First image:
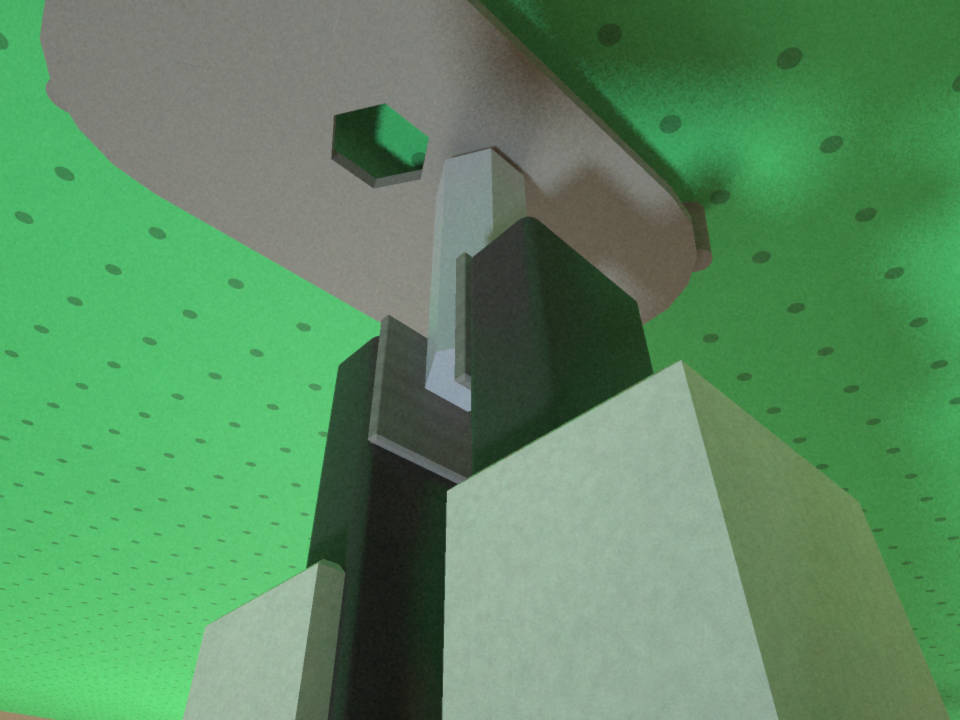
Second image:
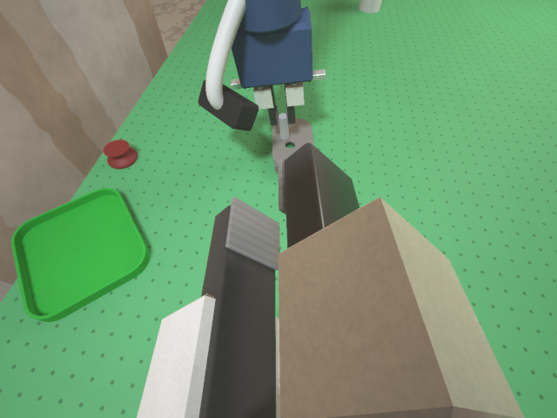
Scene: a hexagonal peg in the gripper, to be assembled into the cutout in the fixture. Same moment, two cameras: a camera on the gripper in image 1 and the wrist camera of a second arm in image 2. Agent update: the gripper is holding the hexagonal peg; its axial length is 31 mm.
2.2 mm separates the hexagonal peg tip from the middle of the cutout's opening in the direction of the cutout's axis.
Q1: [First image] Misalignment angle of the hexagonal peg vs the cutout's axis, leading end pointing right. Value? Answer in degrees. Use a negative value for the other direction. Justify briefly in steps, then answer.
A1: Leading end at (479, 186)
10 mm back along its center line: (479, 238)
If it were straight, that would be at (473, 243)
The difference has a component of 4.8 px right
At about 8.39 px/mm, that's 4.8 / 8.39 = 0.6 mm
Its back end leans asin(0.6 / 10) = 3° that way, so its leading end points left
Final answer: -3

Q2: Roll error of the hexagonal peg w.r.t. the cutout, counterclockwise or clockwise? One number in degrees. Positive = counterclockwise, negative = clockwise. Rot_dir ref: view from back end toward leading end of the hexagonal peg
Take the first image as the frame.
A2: -1

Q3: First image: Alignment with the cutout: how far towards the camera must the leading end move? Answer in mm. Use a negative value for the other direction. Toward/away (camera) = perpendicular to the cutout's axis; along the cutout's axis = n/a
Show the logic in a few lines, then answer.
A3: The first image: leading end at (479, 186), cutout at (379, 148)
The second image: leading end at (284, 136), cutout at (290, 144)
Let g be the gap along the axis, d the offset away from the first image's camera, and s the offset to the right in the first image
s ≈ 13.3 mm
In the first image it looks 1.0 mm out along the axis: 0.64 g + 0.76 d - 0.09 s = 1.0
In the second image it looks -6.9 mm across the axis (right is positive): 0.81 d - 0.58 s = -6.9
Solving: g = 2.2 mm, d = 1.0 mm
Final answer: 1.0

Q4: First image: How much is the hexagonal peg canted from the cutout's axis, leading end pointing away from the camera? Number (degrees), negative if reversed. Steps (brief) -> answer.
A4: Leading end at (479, 186)
10 mm back along its center line: (479, 238)
If it were straight, that would be at (473, 243)
The difference has a component of 5.7 px closer to the camera
At about 6.02 px/mm, that's 5.7 / 6.02 = 0.9 mm
Its back end leans asin(0.9 / 10) = 5° that way, so its leading end points farther from the camera
Final answer: 5
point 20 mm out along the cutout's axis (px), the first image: (350, 265)
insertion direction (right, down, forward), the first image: [0.07, -0.82, 0.57]
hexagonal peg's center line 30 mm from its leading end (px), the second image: (282, 116)
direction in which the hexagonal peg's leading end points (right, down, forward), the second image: [0.10, 0.56, 0.82]
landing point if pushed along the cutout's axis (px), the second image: (284, 138)
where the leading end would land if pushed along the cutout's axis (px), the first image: (480, 175)

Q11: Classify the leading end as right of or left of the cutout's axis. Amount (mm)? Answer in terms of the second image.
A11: left, 6.8 mm

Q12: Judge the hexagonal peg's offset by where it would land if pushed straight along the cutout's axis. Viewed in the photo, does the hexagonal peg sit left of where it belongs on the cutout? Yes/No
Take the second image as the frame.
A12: Yes
